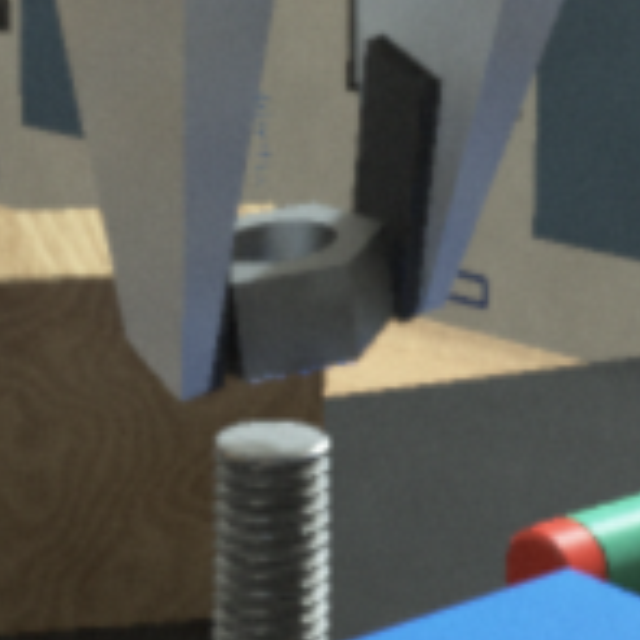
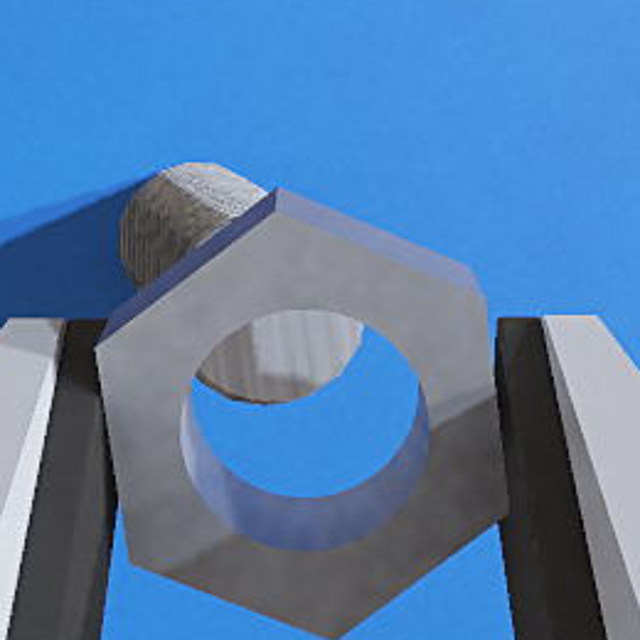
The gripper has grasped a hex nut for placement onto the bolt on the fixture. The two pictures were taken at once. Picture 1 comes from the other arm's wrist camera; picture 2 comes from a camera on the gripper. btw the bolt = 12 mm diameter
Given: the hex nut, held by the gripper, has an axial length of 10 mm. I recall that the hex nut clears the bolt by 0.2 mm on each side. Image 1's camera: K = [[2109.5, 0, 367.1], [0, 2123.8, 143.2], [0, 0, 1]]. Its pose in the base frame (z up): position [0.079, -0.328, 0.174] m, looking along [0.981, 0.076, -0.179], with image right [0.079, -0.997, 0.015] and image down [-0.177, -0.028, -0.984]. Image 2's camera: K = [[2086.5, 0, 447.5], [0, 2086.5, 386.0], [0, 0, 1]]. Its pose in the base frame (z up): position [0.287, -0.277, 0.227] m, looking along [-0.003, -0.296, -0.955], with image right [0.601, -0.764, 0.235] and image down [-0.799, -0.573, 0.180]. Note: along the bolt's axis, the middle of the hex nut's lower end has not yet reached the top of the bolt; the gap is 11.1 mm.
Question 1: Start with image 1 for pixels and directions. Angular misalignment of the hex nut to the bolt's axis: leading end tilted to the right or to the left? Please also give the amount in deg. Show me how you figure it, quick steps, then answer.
Leading end at (287, 337)
10 mm back along its center line: (275, 243)
If it were straight, that would be at (288, 239)
The difference has a component of 13.0 px to the left
At about 10.13 px/mm, that's 13.0 / 10.13 = 1.3 mm
Its tail end leans asin(1.3 / 10) = 7° that way, so its leading end points to the right
=> 7° right

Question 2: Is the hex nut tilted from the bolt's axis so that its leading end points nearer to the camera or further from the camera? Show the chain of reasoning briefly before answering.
If it were straight, the hex nut would be seen about 74° from end-on
It's seen about 68° from end-on
Its tail end leans 74 - 68 = 6° nearer to the camera, so its leading end points further from the camera
=> Further

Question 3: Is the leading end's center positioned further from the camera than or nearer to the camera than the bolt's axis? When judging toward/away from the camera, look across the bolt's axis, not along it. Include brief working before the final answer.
Image 1: leading end at (287, 337), bolt at (271, 438)
Image 2: leading end at (305, 388), bolt at (270, 310)
Let g be the gap along the axis, d the offset away from image 1's camera, and s the offset to the right in image 1
s ≈ 1.5 mm
In image 1 it looks 9.9 mm out along the axis: 0.95 g + 0.31 d = 9.9
In image 2 it looks 1.7 mm across the axis (down is positive): -0.97 d - 0.23 s = 1.7
Solving: g = 11.1 mm, d = -2.1 mm
=> Nearer
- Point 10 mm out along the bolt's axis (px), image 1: (272, 342)
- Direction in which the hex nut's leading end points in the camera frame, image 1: [0.11, 0.95, 0.29]
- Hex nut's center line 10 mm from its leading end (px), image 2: (305, 431)
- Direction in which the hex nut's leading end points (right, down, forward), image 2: [-0.07, -0.21, 0.97]
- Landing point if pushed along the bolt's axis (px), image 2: (273, 354)
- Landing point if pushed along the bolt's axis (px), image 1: (286, 445)
